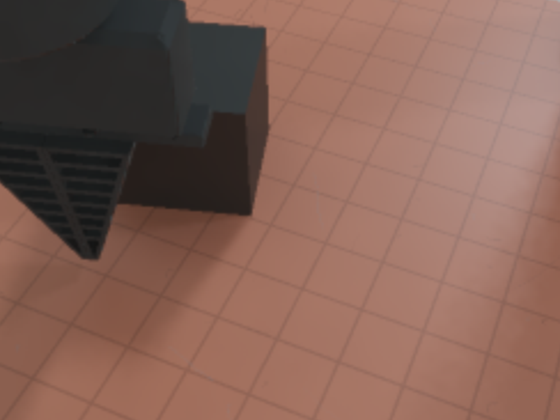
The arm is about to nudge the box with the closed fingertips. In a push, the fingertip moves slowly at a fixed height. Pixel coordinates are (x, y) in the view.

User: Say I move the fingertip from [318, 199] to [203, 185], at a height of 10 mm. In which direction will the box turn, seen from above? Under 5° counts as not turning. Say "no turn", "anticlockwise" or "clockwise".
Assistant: clockwise
